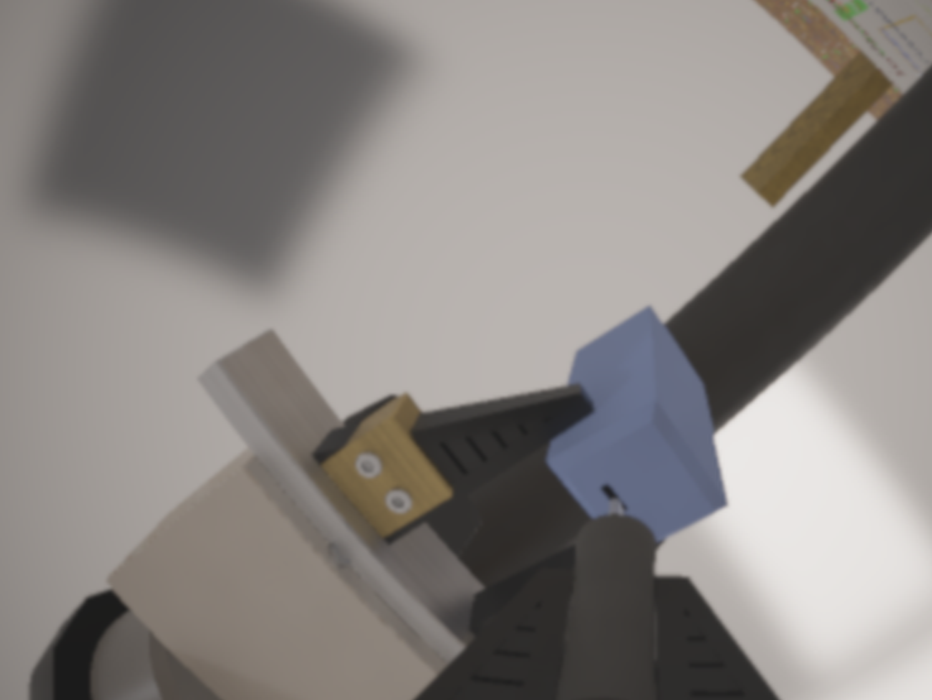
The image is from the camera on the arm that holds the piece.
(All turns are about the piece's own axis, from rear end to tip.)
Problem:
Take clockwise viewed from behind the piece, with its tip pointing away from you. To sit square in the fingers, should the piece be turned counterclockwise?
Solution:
No

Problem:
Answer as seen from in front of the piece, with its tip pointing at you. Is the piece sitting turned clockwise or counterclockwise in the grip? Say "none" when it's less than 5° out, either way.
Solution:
Clockwise

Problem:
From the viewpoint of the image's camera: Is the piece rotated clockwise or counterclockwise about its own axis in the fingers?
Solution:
Counterclockwise
